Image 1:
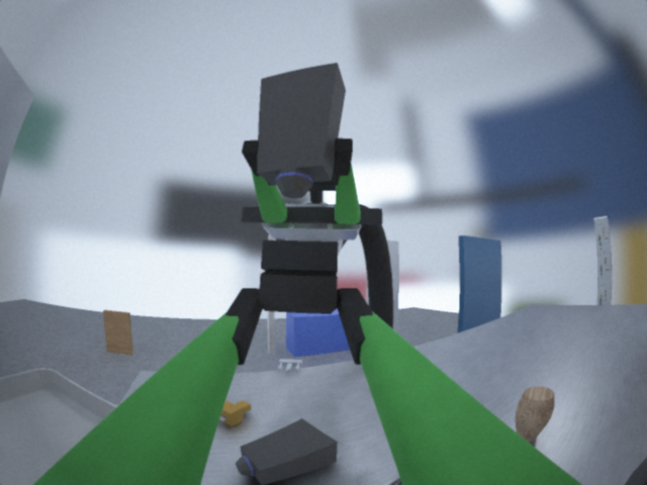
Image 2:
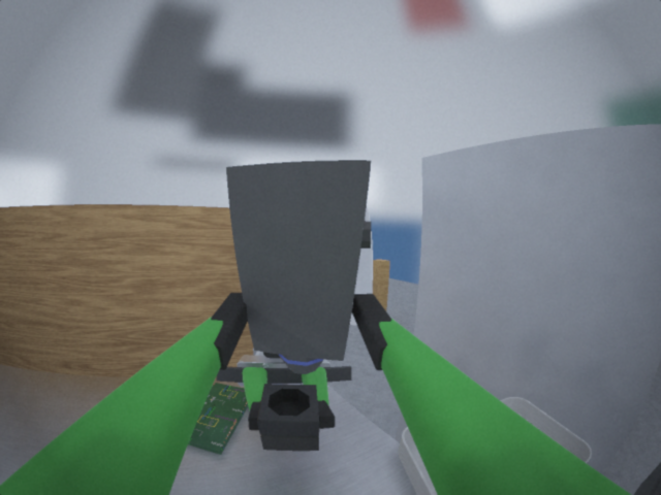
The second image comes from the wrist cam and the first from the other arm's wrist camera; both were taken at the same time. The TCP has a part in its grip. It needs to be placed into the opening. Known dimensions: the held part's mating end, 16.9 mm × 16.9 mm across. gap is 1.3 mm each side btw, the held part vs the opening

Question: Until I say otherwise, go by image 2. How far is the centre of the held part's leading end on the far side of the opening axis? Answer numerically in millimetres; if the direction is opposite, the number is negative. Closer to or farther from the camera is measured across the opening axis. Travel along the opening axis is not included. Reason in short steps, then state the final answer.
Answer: Image 2: tip at (303, 366), opening at (289, 401)
Image 1: tip at (293, 194), opening at (303, 248)
Let g be the gap along the axis, d the offset away from image 2's camera, and s the offset to the right in image 2
s ≈ 6.8 mm
In image 2 it looks 13.7 mm out along the axis: 0.72 g + 0.7 d - 0.03 s = 13.7
In image 1 it looks 25.3 mm out along the axis: 0.98 g + 0.21 d - 0.01 s = 25.3
Solving: g = 27.7 mm, d = -8.7 mm
Final answer: -8.7
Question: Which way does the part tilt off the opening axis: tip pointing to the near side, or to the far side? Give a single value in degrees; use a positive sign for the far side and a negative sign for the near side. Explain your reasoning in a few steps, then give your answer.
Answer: If it were straight, the part would be seen about 54° from end-on
It's seen about 57° from end-on
Its back end leans 57 - 54 = 3° to the far side, so its tip points to the near side
Final answer: -3
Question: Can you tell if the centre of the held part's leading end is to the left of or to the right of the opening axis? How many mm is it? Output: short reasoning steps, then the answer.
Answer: Tip at (303, 366), opening at (289, 401)
Gap along the axis ≈ 27.8 mm
Pushed straight in, it lands at (304, 413)
Its miss has a component of 14.8 px right
Scale that way ≈ 2.18 px/mm
Offset = 14.8 / 2.18 = 6.8 mm
Final answer: 6.8 mm right
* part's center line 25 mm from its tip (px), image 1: (297, 149)
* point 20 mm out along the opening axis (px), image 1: (306, 203)
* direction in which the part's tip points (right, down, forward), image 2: [-0.01, 0.99, 0.10]
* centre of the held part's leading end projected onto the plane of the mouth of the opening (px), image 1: (289, 252)
